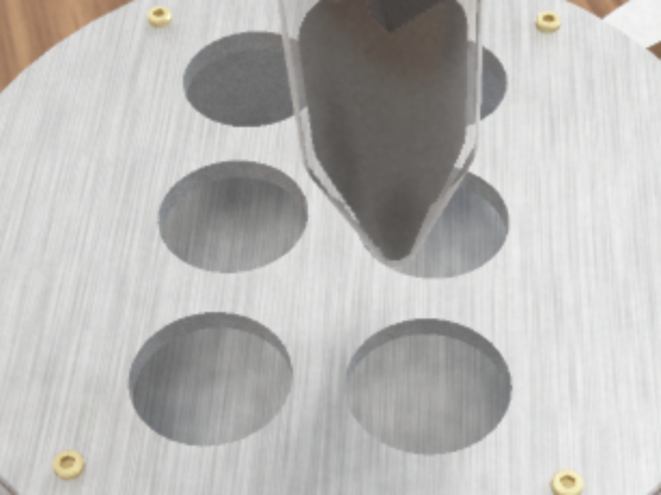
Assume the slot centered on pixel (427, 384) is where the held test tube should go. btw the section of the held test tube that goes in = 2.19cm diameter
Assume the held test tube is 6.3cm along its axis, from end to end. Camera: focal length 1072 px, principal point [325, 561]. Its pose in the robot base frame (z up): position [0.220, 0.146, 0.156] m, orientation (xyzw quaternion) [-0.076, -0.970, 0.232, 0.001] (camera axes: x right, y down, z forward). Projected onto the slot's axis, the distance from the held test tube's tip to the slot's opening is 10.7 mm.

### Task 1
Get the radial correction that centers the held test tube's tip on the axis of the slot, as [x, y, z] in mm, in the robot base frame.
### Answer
[-2.1, 15.4, 0.0]
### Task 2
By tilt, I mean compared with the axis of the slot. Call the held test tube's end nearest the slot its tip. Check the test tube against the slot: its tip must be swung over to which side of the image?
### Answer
Left
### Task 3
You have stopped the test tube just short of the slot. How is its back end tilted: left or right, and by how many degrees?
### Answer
Left, 4°
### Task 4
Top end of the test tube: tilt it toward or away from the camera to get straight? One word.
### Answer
away
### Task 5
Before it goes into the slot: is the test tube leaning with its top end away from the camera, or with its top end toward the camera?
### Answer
toward
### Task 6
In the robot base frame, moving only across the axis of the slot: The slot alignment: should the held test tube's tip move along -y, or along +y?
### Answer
+y
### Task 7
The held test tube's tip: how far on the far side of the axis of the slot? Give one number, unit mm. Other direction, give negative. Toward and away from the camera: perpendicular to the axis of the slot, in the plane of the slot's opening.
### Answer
14.5
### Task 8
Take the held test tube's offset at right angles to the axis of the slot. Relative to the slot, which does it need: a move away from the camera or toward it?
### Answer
toward
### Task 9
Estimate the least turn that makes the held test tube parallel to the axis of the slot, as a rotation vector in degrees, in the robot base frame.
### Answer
[1, -4, 0]
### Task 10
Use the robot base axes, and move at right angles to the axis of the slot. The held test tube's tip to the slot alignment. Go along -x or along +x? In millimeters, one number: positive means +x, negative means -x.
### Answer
-2.1
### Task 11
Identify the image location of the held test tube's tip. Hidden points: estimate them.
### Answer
[395, 251]
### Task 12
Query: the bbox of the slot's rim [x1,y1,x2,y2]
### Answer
[344, 318, 511, 454]
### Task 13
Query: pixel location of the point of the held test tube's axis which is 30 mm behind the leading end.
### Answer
[384, 69]
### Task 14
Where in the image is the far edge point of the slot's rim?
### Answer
[431, 318]
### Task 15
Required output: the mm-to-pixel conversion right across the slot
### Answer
7.1
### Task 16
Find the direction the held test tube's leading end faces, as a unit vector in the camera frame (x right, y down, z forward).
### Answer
[0.10, 0.43, 0.90]
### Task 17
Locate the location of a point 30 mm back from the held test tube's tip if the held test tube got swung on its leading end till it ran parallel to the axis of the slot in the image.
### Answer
[402, 64]
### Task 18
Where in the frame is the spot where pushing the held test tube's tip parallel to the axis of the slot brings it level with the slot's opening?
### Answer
[394, 302]
